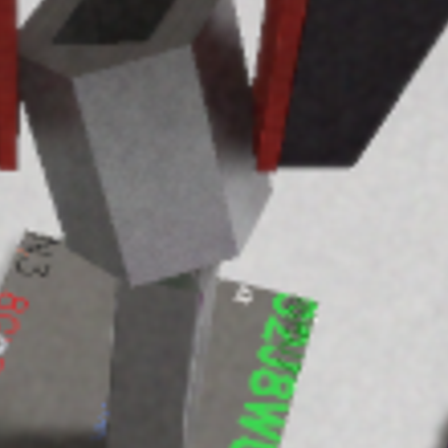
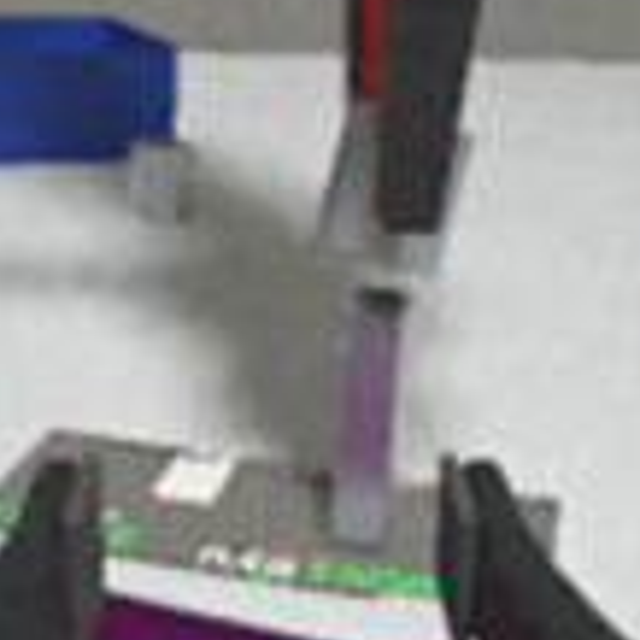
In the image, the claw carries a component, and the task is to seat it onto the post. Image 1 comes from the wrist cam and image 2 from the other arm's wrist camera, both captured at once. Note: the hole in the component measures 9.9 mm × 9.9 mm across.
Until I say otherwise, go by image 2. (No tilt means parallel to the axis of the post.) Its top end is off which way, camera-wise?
Away from the camera.
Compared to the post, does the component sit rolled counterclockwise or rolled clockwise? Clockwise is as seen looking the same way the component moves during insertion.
clockwise
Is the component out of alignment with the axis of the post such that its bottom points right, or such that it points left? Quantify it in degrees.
11° left
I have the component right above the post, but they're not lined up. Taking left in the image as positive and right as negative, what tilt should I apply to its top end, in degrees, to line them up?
11°
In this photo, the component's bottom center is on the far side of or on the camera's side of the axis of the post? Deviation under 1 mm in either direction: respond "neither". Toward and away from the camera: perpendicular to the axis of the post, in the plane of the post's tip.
neither
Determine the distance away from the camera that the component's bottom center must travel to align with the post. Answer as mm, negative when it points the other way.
-0.3
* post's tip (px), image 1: (172, 239)
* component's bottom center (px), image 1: (170, 222)
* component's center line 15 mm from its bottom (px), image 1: (137, 95)
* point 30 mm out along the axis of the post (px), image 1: (195, 18)
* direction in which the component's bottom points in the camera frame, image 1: [0.25, 0.75, 0.61]
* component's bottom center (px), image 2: (372, 263)
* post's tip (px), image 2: (381, 293)
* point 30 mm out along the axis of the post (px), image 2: (395, 106)
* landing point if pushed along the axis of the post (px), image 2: (369, 291)
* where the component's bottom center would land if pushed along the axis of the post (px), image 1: (166, 252)
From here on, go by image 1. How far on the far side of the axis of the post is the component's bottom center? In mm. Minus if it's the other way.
-1.8
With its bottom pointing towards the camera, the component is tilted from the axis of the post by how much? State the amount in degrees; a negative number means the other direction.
13
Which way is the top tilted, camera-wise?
Away from the camera.
